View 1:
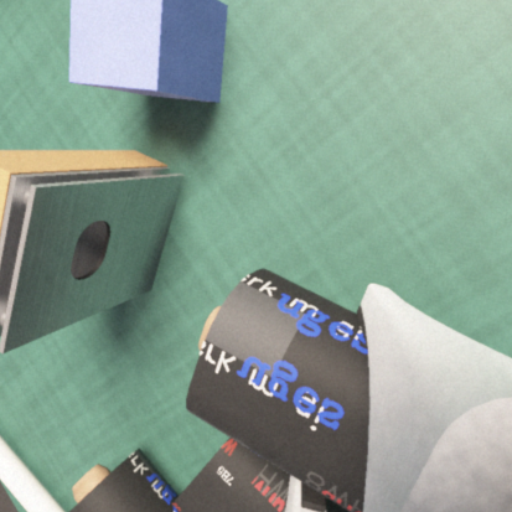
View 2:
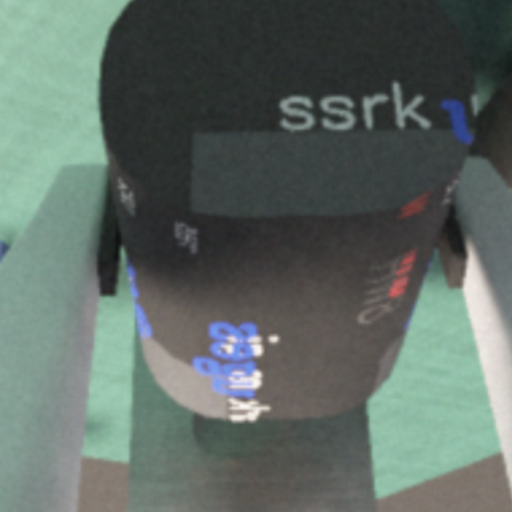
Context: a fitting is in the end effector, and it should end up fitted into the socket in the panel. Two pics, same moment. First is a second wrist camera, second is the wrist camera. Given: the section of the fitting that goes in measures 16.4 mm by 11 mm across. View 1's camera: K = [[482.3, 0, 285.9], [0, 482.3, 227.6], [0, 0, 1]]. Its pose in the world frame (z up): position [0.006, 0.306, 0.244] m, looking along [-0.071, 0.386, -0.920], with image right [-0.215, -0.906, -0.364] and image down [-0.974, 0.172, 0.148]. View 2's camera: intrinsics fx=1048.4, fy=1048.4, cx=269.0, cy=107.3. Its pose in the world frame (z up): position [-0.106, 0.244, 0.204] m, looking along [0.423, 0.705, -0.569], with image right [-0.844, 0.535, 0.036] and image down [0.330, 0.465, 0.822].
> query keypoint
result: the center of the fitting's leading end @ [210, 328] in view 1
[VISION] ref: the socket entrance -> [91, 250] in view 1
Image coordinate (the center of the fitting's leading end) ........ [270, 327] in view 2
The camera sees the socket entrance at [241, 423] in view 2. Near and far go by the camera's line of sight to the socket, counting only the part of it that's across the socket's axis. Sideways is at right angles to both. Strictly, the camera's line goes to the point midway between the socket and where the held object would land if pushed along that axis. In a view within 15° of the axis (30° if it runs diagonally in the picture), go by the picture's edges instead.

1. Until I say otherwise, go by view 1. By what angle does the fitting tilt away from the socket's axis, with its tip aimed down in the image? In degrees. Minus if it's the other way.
0.0
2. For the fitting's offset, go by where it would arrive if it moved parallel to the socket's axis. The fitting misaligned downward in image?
Yes
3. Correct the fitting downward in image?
No
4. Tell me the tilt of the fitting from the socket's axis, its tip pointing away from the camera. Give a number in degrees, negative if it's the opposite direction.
0.0
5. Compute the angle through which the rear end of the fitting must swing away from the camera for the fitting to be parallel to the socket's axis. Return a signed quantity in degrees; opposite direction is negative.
0.0
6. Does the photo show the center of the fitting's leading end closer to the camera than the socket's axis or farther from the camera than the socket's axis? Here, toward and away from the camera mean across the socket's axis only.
Farther
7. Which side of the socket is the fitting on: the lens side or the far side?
the far side
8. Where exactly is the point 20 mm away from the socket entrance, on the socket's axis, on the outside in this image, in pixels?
[147, 280]
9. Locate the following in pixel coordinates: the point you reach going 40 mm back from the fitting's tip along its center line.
[347, 403]
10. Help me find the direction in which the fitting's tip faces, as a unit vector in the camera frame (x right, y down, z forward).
[-0.87, -0.40, 0.28]
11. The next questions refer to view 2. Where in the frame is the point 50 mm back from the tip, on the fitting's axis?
[281, 161]
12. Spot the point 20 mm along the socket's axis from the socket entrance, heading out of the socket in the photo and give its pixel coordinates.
[241, 386]
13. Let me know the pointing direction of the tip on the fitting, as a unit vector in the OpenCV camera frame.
[-0.03, 0.57, 0.82]
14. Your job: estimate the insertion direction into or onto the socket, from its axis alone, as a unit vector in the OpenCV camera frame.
[-0.03, 0.57, 0.82]
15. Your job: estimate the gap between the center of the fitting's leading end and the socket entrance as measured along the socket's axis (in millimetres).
41.0 mm
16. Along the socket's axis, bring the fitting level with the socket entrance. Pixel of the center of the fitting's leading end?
[264, 412]
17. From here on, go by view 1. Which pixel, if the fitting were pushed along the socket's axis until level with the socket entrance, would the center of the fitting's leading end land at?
[93, 263]
